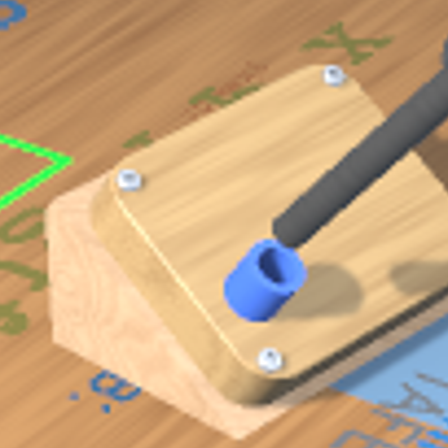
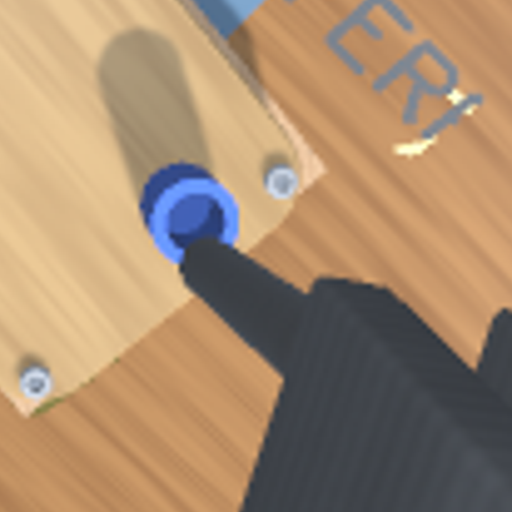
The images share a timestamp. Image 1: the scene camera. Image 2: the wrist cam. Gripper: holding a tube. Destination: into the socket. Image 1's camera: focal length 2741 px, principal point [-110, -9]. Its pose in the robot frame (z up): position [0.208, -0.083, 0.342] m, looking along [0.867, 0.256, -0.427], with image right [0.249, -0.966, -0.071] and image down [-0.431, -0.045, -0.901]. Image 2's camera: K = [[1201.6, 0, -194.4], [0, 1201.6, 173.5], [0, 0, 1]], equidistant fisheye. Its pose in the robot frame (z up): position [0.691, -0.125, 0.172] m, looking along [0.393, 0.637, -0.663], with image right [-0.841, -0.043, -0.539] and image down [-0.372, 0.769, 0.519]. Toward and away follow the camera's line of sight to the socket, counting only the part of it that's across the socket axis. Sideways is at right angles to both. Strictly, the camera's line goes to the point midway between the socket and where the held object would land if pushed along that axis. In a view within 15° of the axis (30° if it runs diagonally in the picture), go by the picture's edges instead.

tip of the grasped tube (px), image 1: [288, 232]
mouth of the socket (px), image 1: [276, 266]
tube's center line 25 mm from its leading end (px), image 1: [352, 175]
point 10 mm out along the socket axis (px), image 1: [297, 242]
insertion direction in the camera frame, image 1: [-0.32, 0.57, 0.76]
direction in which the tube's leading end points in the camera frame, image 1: [-0.41, 0.53, 0.74]
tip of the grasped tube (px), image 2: [207, 265]
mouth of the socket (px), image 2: [195, 223]
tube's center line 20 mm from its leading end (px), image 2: [241, 292]
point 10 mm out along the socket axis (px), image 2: [208, 239]
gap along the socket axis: 12.2 mm
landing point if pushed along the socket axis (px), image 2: [192, 244]
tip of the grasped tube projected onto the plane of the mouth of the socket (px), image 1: [263, 261]
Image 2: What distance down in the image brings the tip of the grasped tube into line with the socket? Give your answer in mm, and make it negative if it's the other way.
-3.1
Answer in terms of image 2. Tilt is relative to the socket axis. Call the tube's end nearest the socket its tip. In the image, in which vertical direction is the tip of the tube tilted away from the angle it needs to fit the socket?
Down
